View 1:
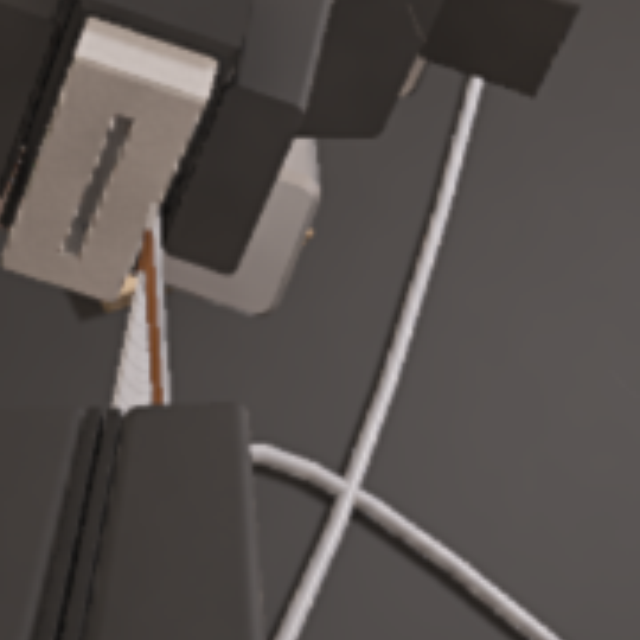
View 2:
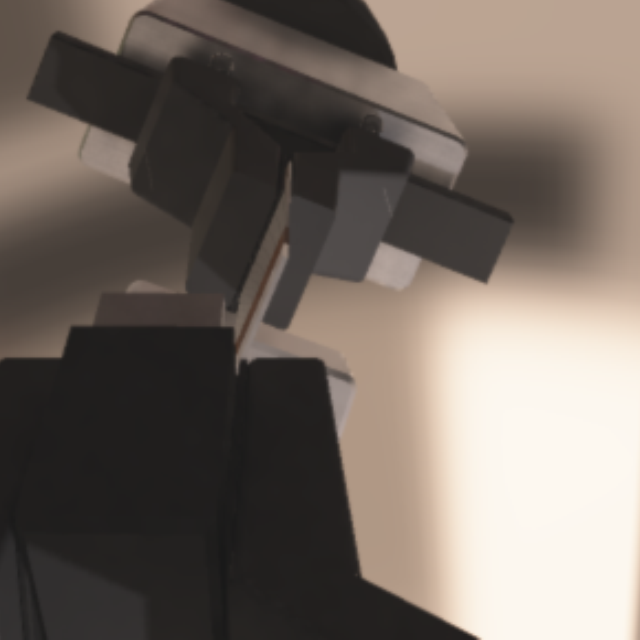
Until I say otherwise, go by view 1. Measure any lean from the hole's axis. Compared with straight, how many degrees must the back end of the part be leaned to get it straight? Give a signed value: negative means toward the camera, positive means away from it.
+21.9°
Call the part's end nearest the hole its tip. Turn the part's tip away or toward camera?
toward
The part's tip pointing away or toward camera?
away
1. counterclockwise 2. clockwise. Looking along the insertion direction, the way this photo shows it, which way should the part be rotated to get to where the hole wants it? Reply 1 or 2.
2
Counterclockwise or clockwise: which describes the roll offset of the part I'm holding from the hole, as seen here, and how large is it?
Counterclockwise, 22.3°.
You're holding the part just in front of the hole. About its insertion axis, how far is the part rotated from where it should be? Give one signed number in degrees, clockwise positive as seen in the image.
-22.3°
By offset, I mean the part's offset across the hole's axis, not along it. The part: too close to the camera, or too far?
Too close
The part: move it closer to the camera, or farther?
Farther
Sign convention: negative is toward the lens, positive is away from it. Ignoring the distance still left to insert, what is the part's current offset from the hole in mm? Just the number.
-4
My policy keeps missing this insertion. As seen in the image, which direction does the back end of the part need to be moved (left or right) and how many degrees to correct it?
Left, 1.6 degrees
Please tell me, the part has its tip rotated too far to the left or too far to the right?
Too far to the left.
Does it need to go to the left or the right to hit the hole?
left
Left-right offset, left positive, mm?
-8 mm
